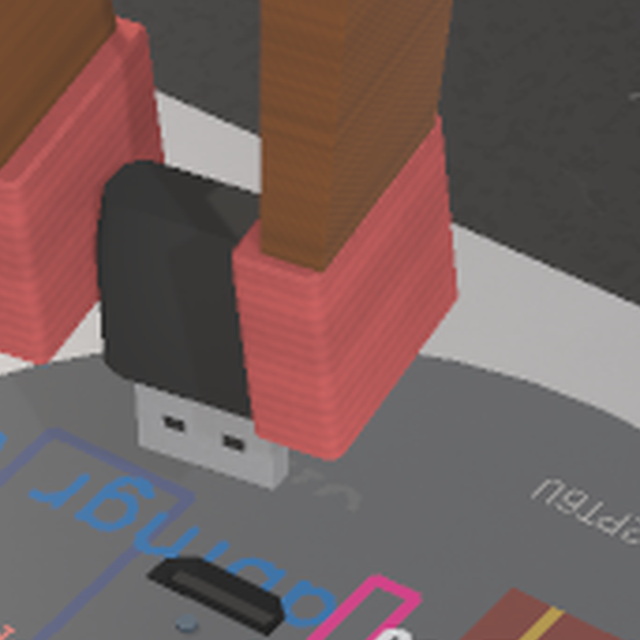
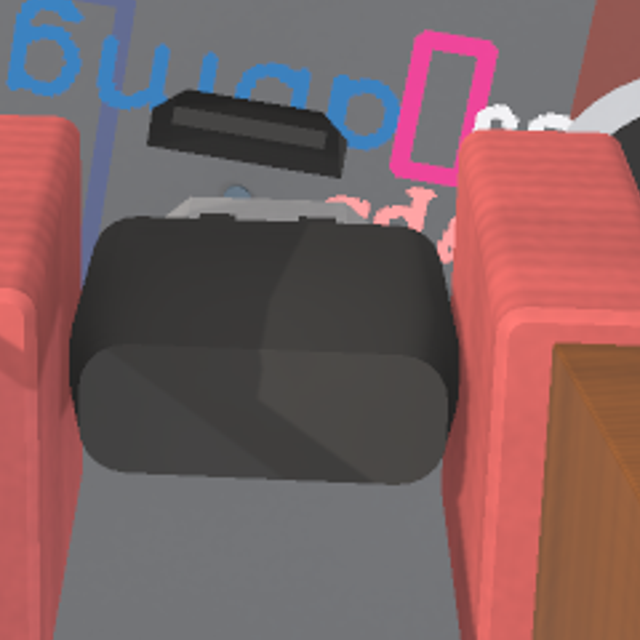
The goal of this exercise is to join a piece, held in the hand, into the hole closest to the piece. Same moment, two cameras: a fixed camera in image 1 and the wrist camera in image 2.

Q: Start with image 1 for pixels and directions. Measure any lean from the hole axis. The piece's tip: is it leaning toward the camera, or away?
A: toward
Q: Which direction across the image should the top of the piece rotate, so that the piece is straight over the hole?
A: Left
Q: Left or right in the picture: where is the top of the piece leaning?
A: Right
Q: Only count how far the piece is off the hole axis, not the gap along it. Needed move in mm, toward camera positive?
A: -0.9 mm
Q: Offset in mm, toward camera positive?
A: 0.9 mm
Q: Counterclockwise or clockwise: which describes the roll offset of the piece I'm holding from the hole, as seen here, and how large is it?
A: Counterclockwise, 8.5°.
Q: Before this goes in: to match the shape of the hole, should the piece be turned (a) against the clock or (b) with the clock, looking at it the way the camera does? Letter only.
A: b
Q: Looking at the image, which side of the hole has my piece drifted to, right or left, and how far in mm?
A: Right, 1.2 mm
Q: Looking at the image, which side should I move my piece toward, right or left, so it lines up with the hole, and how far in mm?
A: Left, 1.2 mm
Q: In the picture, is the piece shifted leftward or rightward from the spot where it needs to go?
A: It's shifted rightward.
